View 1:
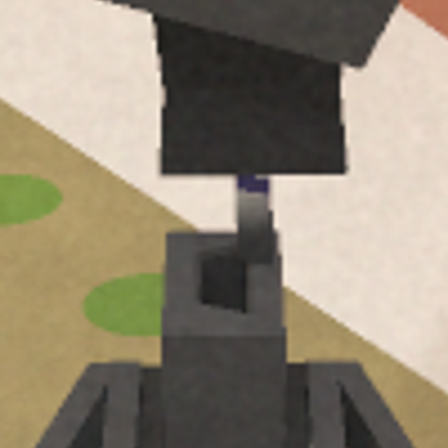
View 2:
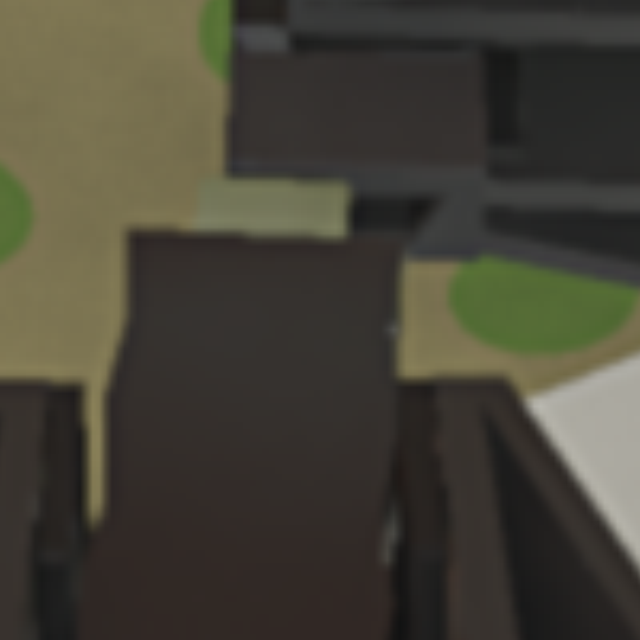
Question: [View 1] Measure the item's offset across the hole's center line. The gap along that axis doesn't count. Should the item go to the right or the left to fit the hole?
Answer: It should go to the left.
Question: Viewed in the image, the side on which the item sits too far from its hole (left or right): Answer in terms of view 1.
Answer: Right
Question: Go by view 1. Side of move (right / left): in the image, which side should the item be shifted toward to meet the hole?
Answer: Left
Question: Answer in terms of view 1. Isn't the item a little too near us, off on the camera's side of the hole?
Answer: No
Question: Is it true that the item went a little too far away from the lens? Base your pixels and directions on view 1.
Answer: Yes
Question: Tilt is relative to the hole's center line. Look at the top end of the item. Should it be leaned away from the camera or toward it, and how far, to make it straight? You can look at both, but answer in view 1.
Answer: Toward the camera, 2 degrees
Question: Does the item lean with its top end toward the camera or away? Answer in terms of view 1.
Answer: away
